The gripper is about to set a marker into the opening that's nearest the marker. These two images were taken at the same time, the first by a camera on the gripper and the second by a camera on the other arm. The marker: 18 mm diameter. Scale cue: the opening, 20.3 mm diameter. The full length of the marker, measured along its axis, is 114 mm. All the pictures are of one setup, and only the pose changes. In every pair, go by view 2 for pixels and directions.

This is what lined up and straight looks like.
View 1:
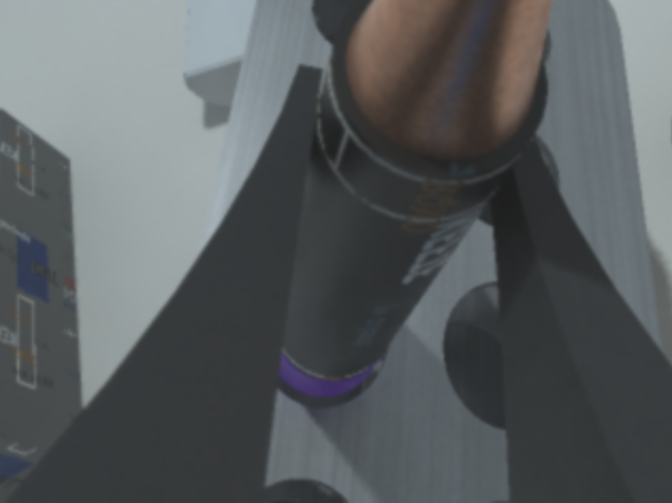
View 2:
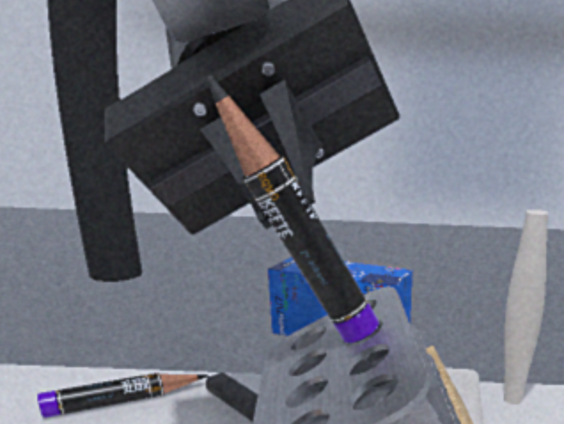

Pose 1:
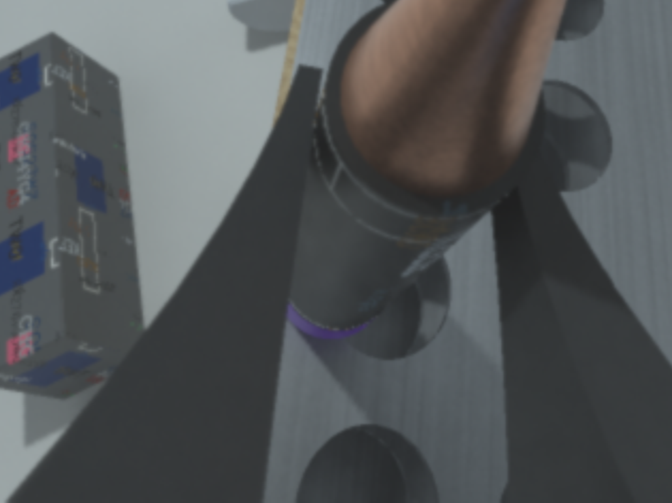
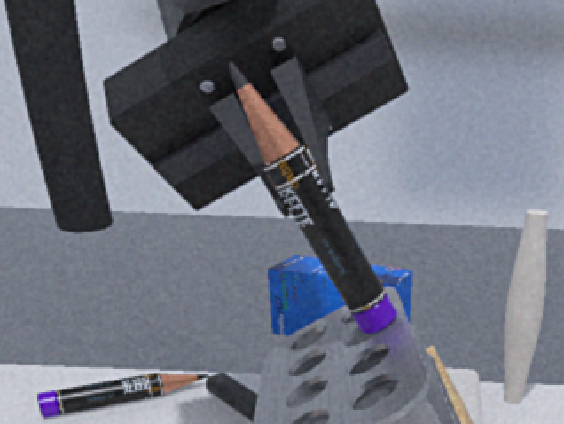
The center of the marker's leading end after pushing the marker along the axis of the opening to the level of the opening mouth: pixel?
[380, 323]

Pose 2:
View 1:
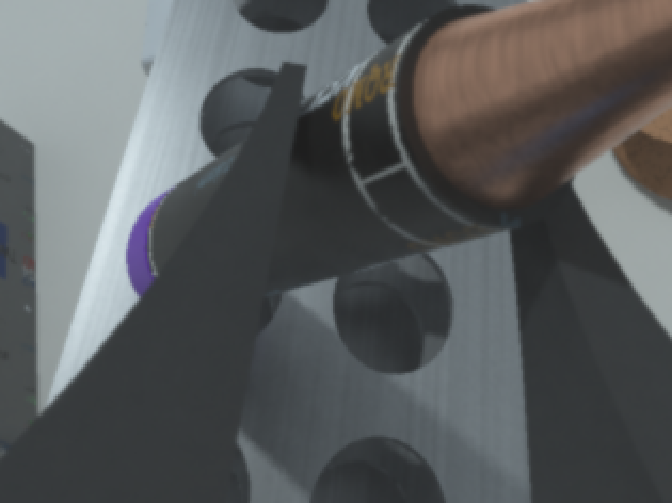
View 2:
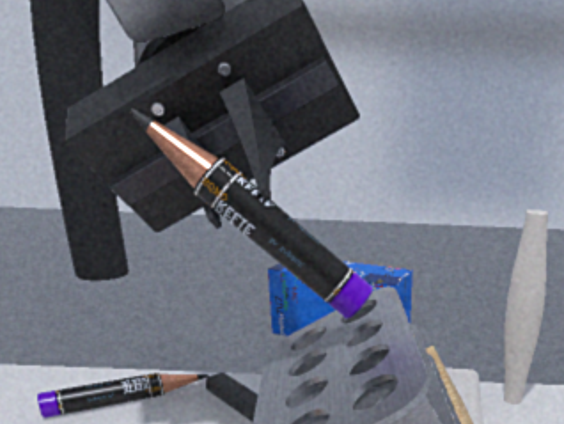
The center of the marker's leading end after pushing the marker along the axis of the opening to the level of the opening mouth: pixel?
[374, 326]
